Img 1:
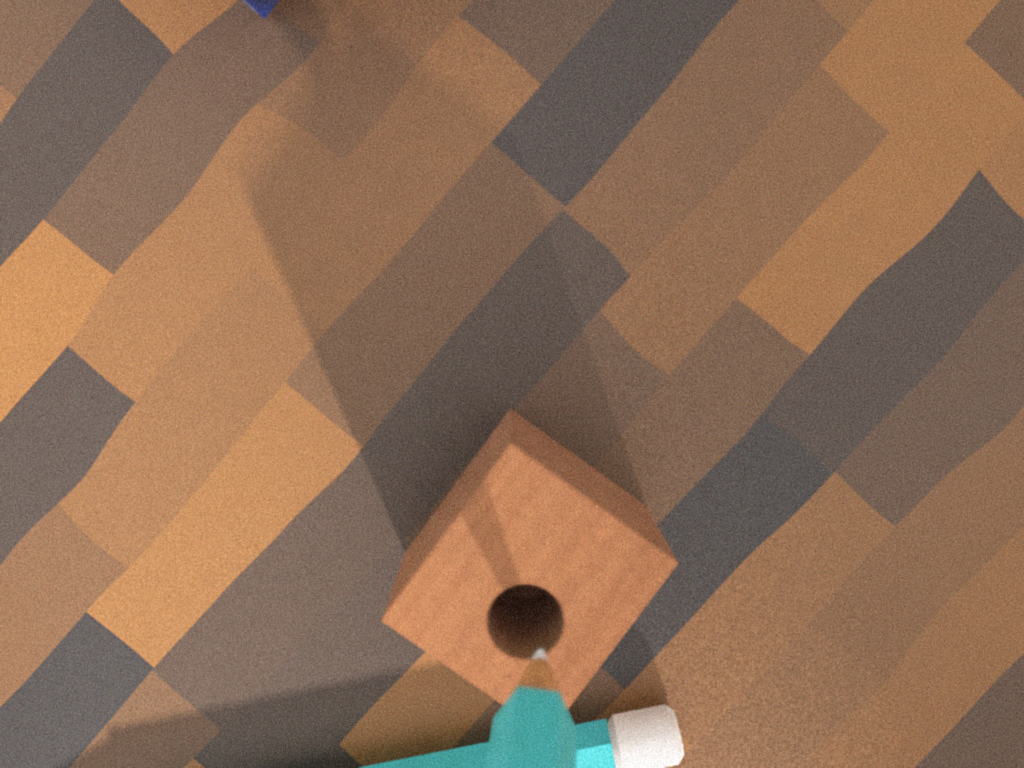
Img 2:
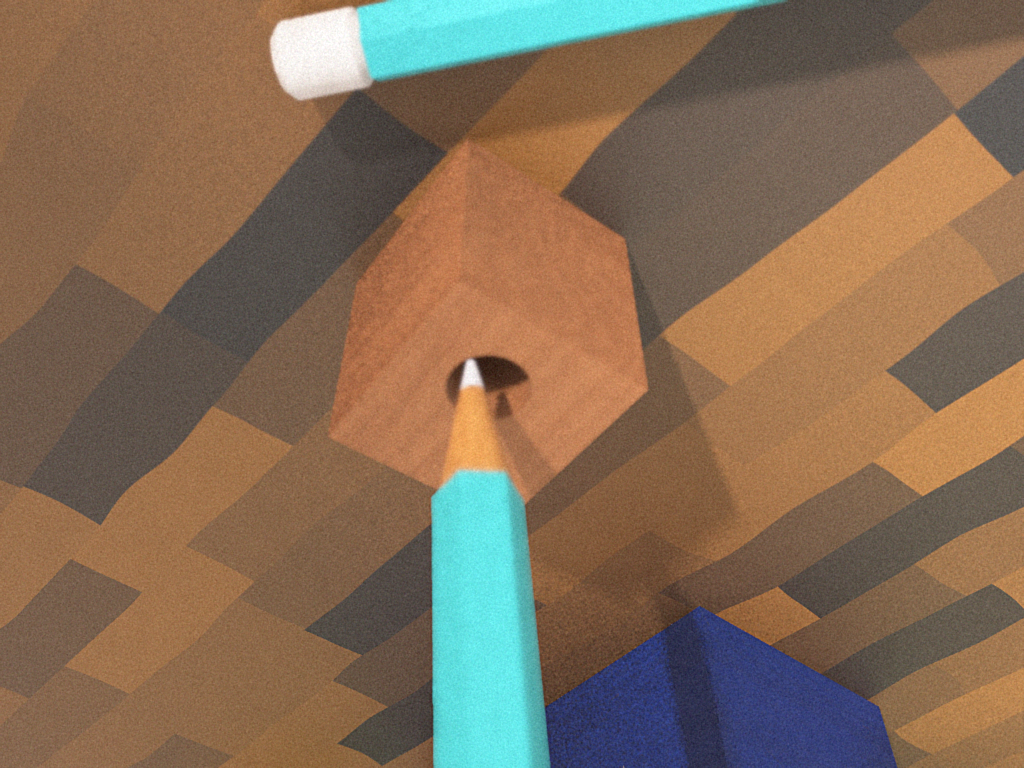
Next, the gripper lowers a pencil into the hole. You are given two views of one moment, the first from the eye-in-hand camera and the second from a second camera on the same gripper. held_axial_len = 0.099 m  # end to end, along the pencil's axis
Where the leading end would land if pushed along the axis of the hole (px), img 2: (470, 362)
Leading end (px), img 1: (540, 652)
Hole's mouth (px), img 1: (525, 621)
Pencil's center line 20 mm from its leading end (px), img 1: (534, 725)
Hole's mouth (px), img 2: (488, 388)
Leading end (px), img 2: (470, 363)
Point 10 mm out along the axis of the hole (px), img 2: (487, 453)
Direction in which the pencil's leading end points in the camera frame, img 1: [0.06, -0.11, 0.99]

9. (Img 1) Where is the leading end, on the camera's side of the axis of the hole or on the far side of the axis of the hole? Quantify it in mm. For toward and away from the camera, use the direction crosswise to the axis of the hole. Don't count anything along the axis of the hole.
Far side, 3.8 mm
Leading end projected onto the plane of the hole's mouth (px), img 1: (540, 651)

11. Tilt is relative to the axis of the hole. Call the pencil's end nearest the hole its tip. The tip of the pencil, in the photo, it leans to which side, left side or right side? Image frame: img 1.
right
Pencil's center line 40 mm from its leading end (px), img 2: (488, 696)
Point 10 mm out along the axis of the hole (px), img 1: (526, 652)
